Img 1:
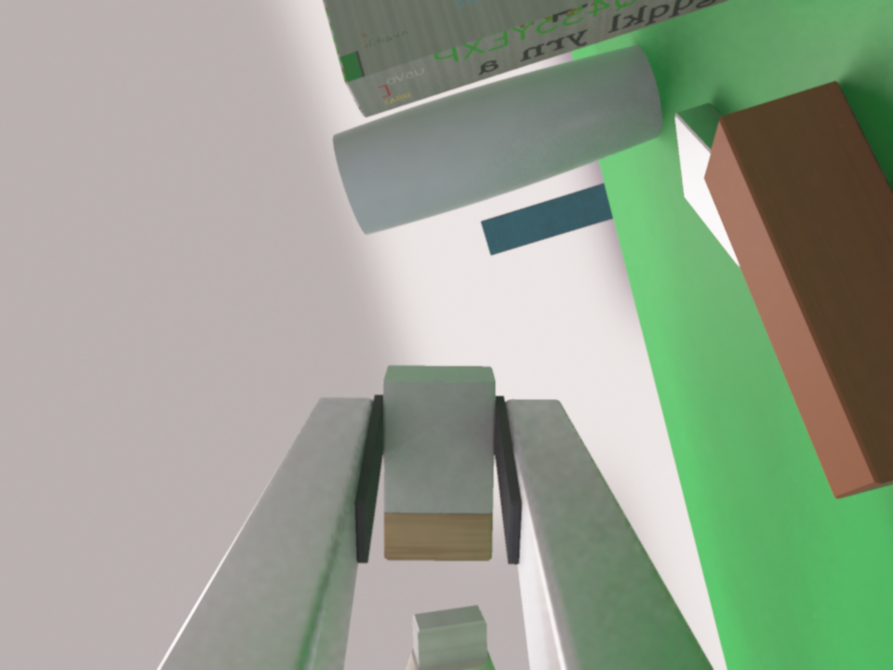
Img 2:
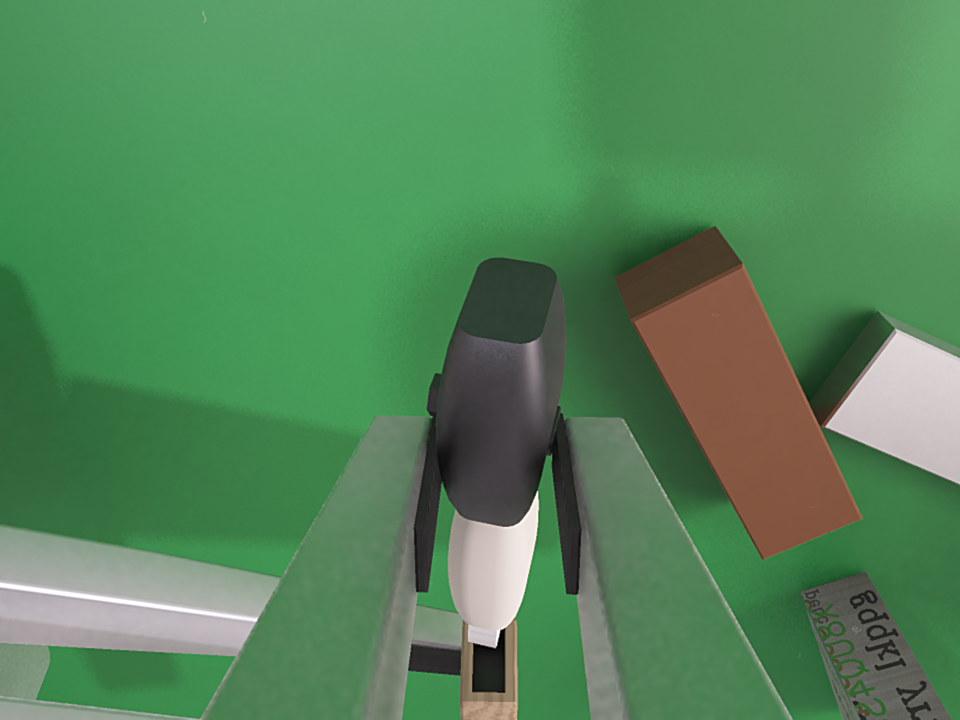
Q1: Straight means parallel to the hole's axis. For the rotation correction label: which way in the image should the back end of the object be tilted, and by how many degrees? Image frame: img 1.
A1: Left, 2.4°
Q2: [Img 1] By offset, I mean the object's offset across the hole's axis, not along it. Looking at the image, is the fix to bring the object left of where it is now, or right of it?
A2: The fix is to bring it left.
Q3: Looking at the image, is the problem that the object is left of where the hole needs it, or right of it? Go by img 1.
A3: It's right of it.
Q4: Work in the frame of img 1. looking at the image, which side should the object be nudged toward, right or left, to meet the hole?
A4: left
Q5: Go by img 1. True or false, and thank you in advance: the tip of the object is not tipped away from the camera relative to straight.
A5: True
